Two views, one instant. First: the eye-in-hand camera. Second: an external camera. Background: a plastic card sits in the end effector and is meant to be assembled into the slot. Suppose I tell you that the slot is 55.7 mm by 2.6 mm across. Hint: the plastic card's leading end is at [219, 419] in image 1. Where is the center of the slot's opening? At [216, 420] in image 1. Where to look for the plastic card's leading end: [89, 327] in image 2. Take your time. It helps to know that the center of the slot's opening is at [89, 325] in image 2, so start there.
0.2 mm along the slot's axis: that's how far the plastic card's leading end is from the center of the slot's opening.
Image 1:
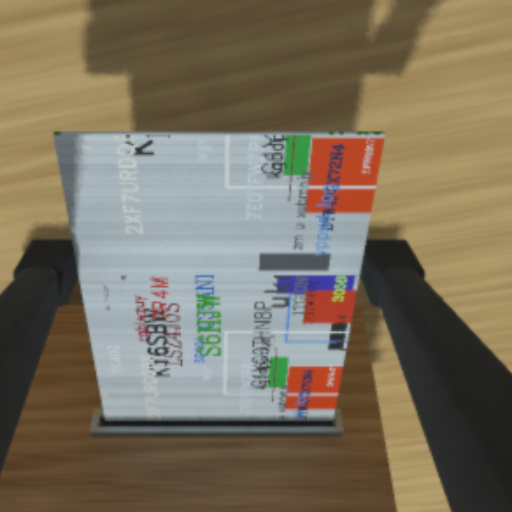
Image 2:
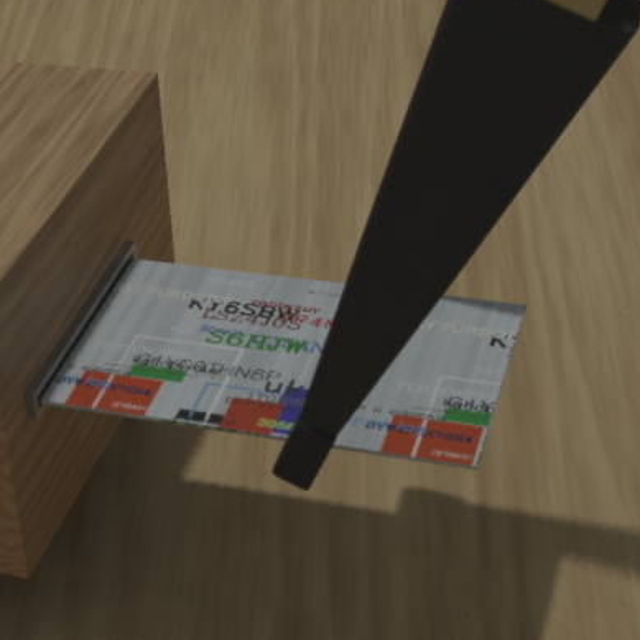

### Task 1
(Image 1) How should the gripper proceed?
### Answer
It's lined up and straight, so push it straight in.
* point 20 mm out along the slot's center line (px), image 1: [216, 371]
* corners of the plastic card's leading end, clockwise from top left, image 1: [111, 418], [326, 418], [327, 421], [111, 421]
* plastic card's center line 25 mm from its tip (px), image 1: [219, 356]
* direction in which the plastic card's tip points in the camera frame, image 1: [0.00, 0.73, 0.68]
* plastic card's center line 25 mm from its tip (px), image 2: [202, 342]
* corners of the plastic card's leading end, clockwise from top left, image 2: [130, 262], [130, 265], [43, 399], [42, 395]
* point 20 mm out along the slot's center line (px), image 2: [179, 337]
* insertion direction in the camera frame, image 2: [-0.93, -0.11, 0.36]
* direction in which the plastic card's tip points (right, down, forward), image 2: [-0.93, -0.11, 0.36]
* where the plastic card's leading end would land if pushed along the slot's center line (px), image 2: [88, 327]
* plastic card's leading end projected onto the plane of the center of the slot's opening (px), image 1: [219, 420]
